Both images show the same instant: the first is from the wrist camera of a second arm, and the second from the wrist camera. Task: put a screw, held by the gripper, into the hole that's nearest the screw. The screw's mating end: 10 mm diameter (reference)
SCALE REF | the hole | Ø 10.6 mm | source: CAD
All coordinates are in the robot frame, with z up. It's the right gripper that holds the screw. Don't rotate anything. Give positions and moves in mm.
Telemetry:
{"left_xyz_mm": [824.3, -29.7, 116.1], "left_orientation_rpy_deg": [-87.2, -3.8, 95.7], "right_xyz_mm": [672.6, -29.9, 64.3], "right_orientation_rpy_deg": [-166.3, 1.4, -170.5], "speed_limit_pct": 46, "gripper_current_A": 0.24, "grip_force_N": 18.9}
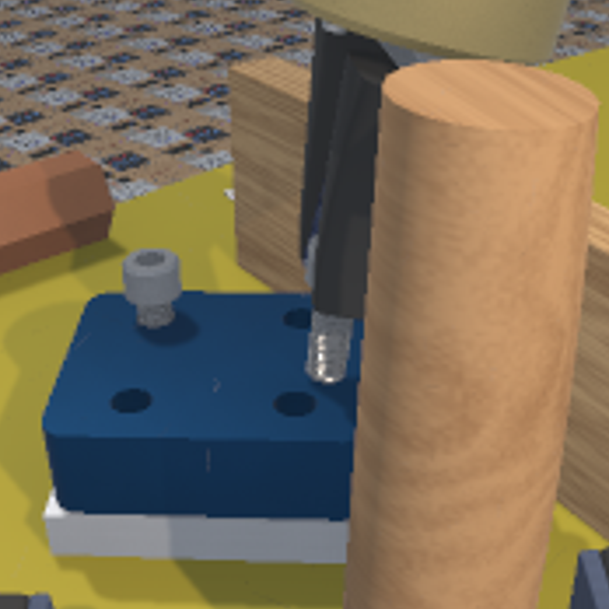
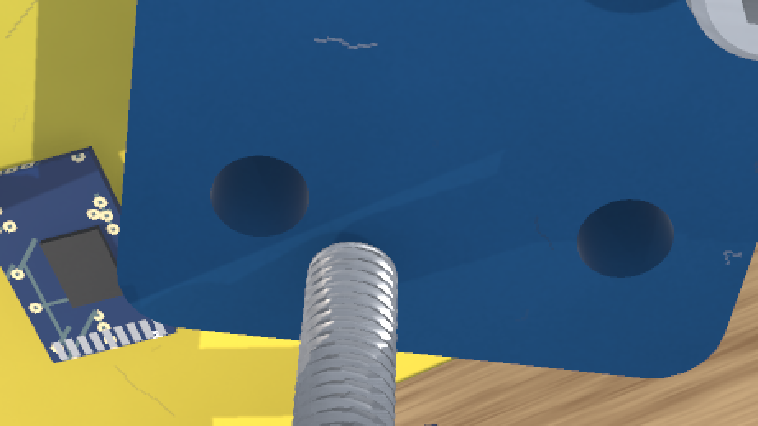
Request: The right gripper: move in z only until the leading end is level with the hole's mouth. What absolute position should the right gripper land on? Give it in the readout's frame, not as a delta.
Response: [672.6, -29.9, 62.2]
